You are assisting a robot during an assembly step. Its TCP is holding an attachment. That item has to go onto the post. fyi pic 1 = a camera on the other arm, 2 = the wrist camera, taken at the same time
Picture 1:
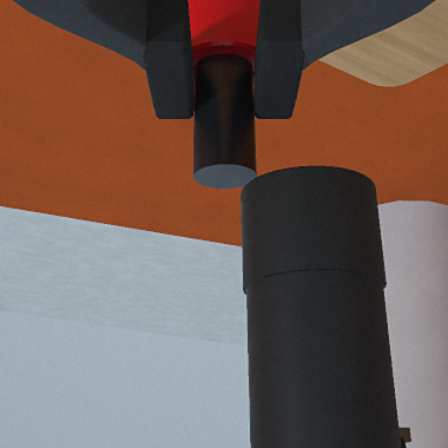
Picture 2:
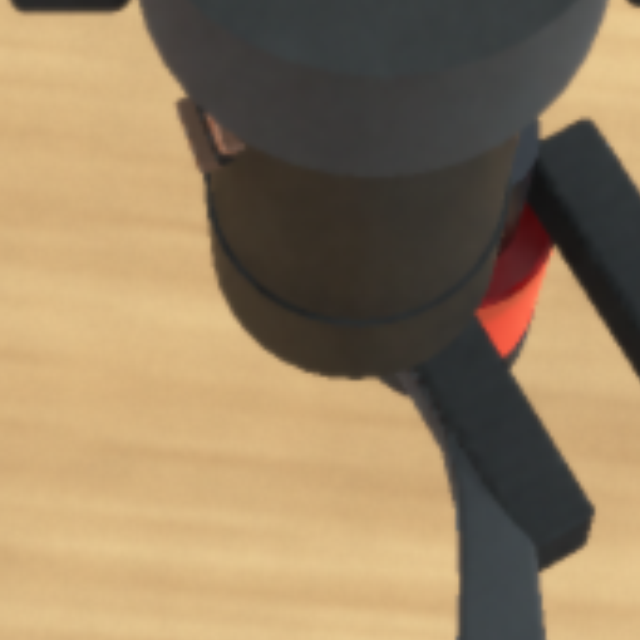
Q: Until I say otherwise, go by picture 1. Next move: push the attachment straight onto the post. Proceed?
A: No. Shift the attachment 14.3 mm left and 3.6 mm away from the camera. Then slide it straight on.
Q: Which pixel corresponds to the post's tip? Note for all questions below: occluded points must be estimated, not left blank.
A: (225, 176)
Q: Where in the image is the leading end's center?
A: (307, 191)
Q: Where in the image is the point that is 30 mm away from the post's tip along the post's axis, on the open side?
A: (227, 350)
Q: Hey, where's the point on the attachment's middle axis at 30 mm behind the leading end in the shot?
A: (320, 375)
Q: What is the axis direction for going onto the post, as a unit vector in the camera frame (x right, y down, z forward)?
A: [-0.01, -0.88, 0.47]
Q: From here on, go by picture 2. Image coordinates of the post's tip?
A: (473, 132)
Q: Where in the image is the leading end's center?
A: (354, 239)
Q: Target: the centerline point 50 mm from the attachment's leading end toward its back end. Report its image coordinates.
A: (369, 10)
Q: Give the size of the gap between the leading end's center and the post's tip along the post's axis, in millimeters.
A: 4.7 mm
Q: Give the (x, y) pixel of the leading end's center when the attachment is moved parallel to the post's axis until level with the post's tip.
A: (353, 255)
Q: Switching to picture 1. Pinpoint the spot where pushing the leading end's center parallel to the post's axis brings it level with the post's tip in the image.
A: (306, 166)
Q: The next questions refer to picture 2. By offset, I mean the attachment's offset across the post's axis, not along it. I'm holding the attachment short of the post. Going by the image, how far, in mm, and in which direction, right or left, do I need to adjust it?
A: 8.6 mm, right
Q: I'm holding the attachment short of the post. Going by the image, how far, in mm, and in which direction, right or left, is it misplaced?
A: 8.6 mm, left
